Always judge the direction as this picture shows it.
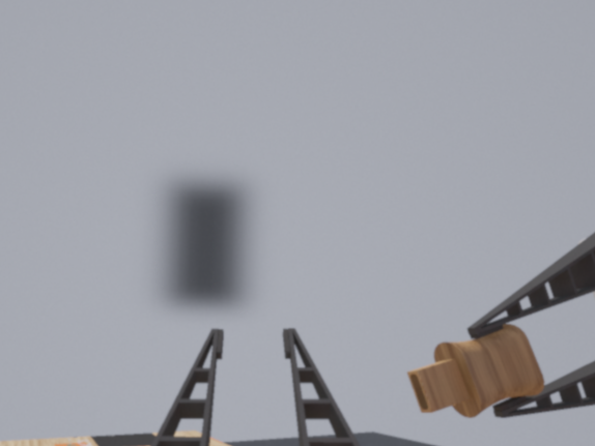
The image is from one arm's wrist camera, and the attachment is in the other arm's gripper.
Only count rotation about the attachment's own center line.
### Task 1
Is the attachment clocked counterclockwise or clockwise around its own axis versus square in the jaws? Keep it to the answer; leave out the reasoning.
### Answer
counterclockwise
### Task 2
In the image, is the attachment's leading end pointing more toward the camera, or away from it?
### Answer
toward
